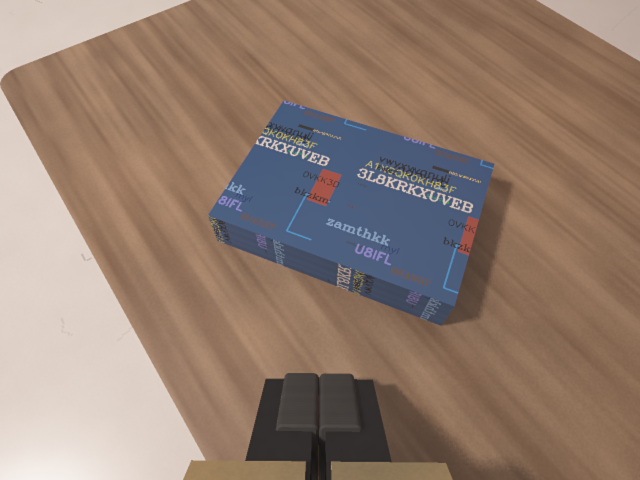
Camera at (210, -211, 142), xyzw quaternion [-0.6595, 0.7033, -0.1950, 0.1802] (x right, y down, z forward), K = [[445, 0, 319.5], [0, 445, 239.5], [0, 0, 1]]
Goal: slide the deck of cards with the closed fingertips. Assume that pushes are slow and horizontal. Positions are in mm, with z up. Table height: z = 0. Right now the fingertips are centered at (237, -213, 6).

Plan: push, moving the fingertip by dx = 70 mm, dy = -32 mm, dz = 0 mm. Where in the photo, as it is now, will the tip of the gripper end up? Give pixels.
(390, 198)

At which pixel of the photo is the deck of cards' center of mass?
(354, 202)

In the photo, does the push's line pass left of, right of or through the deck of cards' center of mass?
Right of it

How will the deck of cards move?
It slides, and turns counterclockwise by about 35° (seen from above).
